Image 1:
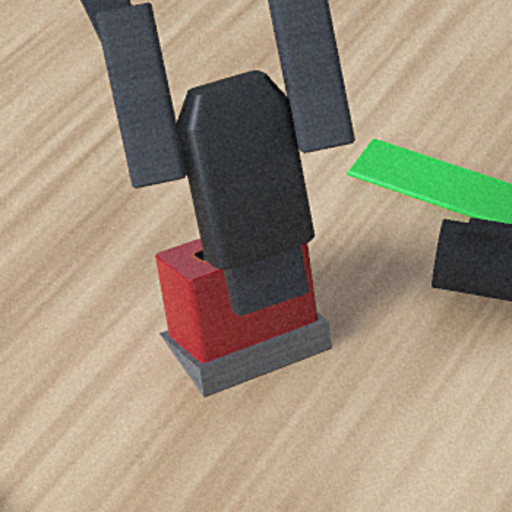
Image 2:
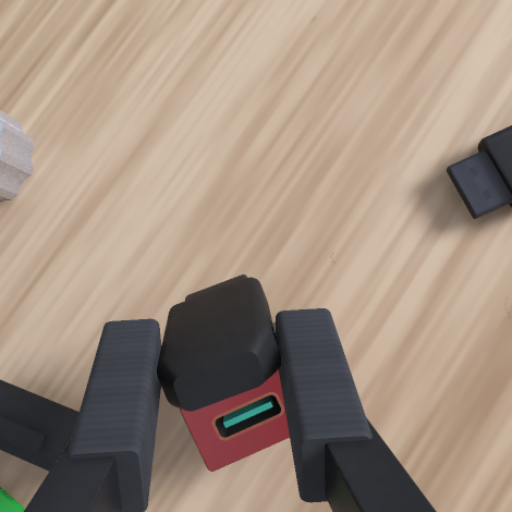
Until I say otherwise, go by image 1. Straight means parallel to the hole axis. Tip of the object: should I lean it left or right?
Left.
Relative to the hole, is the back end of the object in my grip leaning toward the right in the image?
No
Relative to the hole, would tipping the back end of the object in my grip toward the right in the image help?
Yes
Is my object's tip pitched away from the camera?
No.
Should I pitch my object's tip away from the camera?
Yes.
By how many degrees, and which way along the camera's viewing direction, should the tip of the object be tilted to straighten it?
4° away from the camera
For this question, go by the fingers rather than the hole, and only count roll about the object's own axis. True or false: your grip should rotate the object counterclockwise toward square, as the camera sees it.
False
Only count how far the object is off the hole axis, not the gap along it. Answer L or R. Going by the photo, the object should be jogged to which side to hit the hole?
L
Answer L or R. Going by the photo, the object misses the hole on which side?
R
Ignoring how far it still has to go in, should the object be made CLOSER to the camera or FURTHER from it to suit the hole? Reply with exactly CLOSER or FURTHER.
FURTHER
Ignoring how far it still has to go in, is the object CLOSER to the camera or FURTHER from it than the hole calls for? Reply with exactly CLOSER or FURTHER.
CLOSER
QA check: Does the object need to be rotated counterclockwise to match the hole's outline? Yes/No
Yes
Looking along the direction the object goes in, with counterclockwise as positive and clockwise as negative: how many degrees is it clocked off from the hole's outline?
-4°
